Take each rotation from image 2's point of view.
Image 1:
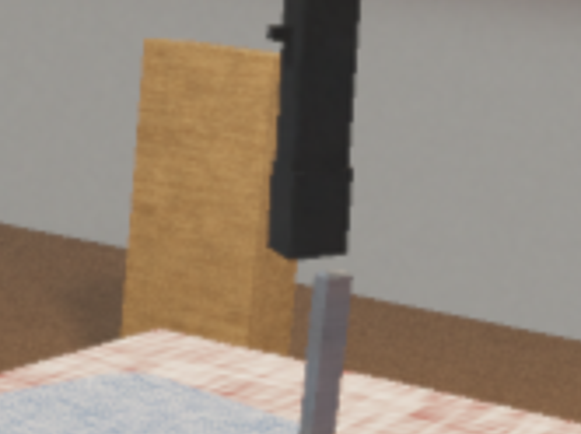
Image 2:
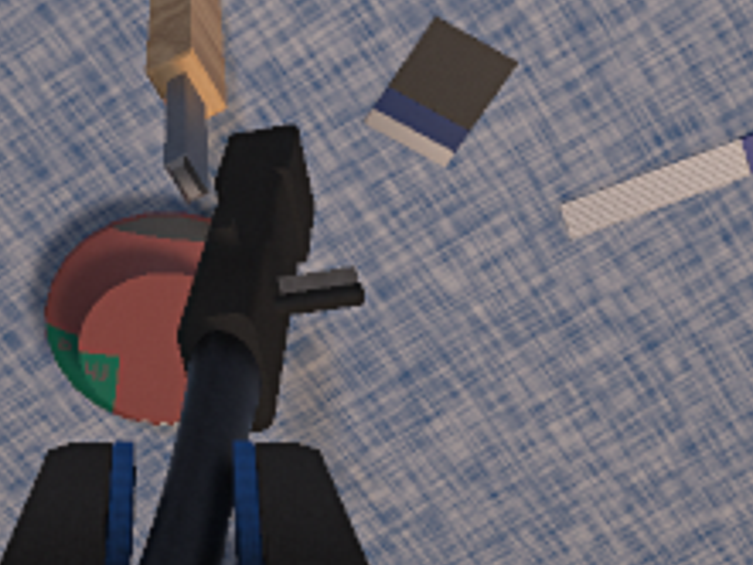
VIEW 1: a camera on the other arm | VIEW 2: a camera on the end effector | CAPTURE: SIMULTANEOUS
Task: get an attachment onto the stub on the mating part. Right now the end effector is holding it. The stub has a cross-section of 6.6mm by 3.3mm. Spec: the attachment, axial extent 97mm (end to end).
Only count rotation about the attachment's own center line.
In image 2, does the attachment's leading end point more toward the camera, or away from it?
Away

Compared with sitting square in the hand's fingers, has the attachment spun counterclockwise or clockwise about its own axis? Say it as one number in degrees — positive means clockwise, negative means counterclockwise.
-13
